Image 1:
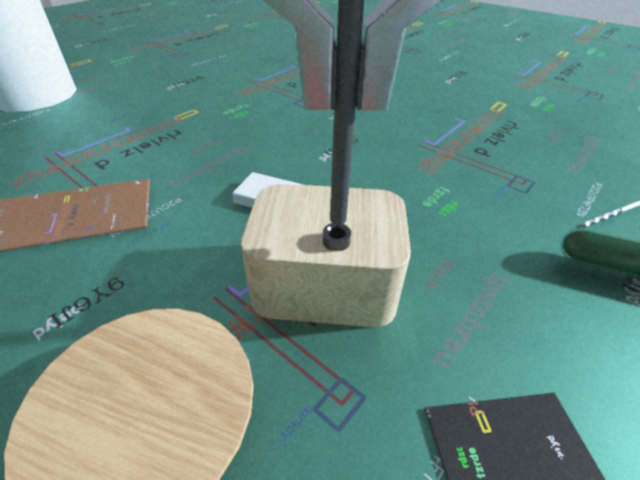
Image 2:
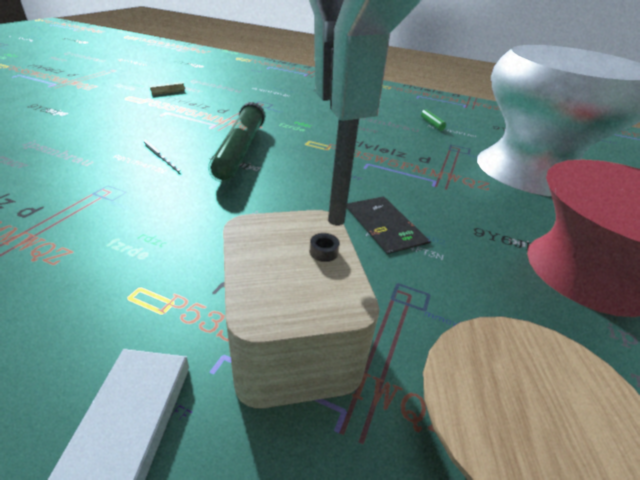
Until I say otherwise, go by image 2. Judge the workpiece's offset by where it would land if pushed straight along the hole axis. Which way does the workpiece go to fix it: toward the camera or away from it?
Toward the camera, 1.2 mm.
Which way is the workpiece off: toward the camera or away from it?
Away from the camera, 1.2 mm.
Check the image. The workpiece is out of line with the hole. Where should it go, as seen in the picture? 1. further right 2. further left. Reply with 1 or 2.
2
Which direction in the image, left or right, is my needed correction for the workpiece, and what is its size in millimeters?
Left, 3.2 mm
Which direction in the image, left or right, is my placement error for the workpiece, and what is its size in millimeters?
Right, 3.2 mm
